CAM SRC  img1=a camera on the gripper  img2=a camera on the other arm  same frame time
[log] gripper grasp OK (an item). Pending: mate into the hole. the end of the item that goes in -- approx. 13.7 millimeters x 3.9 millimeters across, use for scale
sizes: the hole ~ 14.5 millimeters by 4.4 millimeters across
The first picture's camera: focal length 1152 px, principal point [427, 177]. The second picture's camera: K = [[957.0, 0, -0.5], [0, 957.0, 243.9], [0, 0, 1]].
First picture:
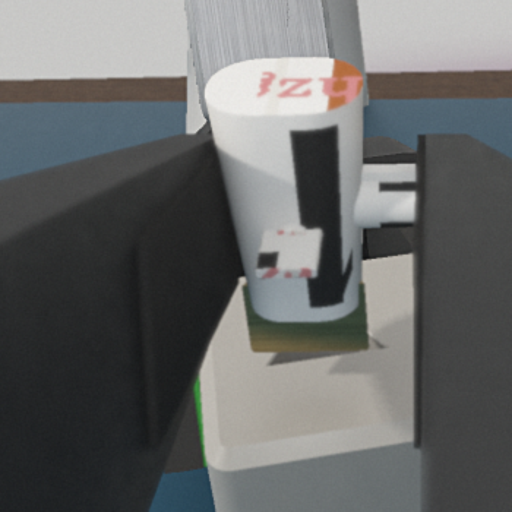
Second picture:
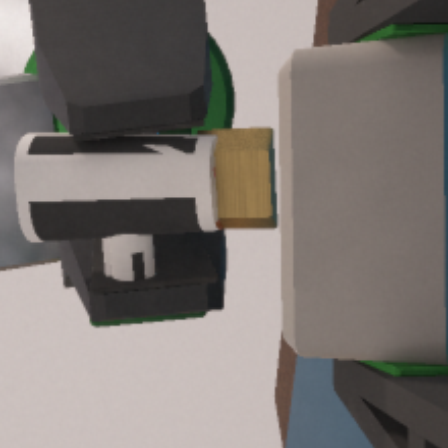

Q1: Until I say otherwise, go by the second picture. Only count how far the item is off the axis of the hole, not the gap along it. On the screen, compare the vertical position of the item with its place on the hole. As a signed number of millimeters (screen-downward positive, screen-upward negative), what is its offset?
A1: -2 mm
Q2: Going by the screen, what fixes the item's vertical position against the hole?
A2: Bring it lower
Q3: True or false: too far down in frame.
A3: False
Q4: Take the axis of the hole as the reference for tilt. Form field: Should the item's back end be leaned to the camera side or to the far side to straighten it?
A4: The back end should be leaned 5° to the far side.
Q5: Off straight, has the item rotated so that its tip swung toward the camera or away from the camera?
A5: Away from the camera
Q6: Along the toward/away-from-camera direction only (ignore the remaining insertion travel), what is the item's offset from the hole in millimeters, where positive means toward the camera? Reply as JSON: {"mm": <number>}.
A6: {"mm": -5}
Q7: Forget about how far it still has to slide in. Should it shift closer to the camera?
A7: Yes
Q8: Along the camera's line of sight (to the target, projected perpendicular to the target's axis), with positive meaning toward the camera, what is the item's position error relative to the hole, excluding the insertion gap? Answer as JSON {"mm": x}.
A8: {"mm": -5}
